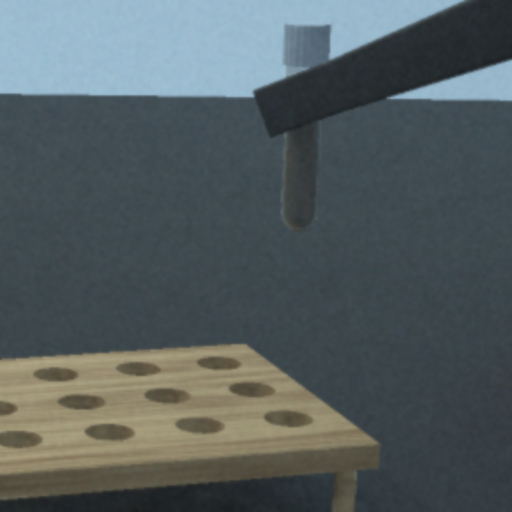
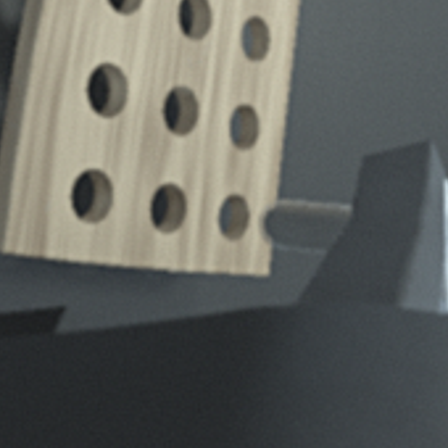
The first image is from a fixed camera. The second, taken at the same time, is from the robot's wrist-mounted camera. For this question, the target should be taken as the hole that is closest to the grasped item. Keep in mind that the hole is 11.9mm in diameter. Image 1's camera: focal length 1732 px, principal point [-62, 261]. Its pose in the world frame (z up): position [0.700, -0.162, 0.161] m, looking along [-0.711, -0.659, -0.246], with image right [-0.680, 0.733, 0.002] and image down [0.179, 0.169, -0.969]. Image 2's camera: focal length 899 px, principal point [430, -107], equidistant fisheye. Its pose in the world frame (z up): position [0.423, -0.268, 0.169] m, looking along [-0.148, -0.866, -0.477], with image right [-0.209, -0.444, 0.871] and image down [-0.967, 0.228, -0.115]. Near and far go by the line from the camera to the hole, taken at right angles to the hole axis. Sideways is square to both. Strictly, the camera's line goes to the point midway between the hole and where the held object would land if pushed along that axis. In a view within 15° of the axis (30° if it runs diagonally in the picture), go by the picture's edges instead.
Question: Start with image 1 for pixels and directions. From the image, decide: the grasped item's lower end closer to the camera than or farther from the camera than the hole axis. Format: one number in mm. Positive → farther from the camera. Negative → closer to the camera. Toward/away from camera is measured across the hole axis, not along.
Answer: 0
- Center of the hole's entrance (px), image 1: [288, 418]
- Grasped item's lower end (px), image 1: [298, 231]
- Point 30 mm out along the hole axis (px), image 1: [294, 298]
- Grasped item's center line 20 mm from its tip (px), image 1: [302, 147]
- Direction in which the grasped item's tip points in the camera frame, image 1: [0.01, 0.97, 0.25]
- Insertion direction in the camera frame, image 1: [0.00, 0.97, 0.25]
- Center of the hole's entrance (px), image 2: [92, 196]
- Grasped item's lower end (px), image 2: [263, 222]
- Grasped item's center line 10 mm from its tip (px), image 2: [310, 227]
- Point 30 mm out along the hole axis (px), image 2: [195, 213]
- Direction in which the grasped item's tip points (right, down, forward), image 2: [-0.87, 0.12, 0.47]
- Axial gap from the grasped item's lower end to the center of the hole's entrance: 46 mm
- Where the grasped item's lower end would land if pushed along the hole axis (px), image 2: [92, 196]
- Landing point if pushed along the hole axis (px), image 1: [288, 418]
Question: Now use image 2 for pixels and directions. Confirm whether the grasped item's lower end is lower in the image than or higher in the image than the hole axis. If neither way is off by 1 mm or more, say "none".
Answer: none
